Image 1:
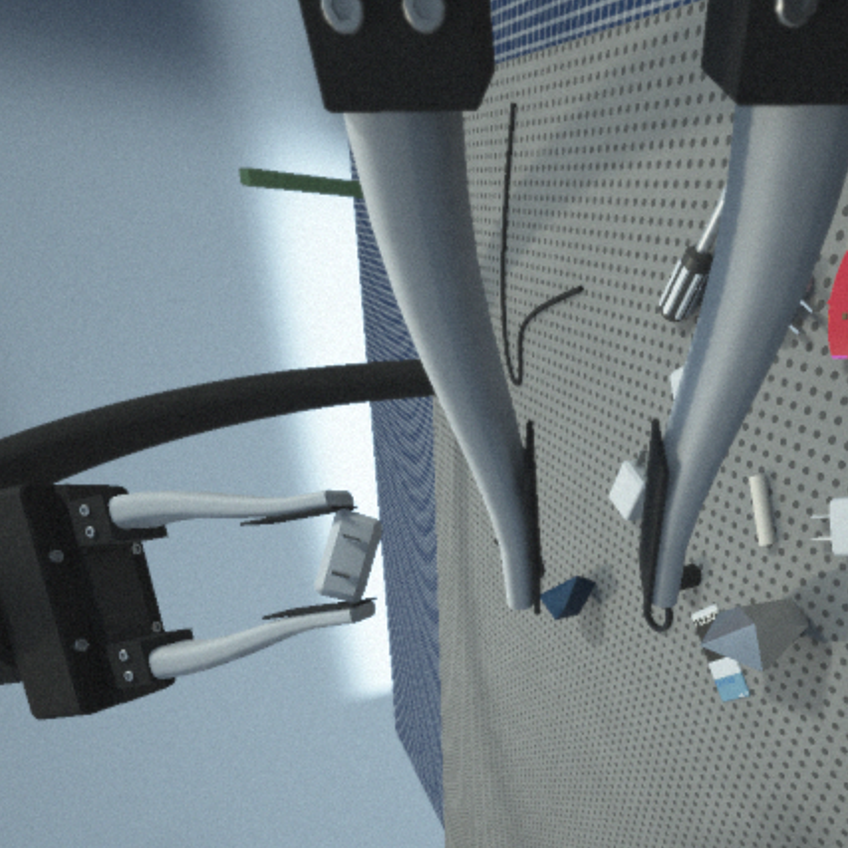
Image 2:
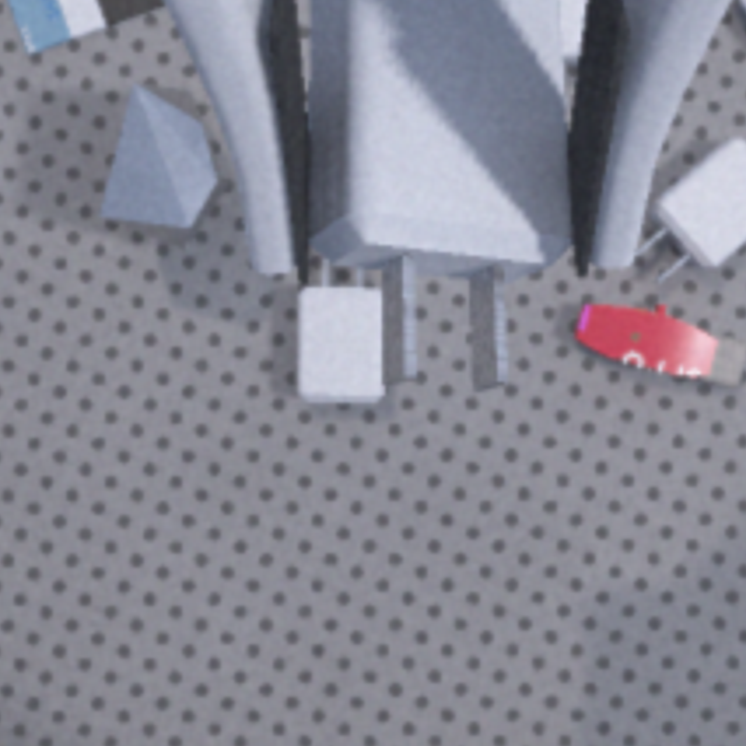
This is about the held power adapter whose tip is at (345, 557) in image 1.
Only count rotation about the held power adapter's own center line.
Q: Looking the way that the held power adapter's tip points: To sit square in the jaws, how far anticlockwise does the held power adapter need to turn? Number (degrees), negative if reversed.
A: -26
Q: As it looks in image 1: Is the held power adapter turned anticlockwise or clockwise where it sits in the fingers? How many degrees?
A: clockwise, 26°
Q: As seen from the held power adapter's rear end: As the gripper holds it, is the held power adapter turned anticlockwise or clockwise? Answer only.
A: anticlockwise
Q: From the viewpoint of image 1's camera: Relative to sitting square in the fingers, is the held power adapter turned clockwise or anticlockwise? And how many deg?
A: clockwise, 26°
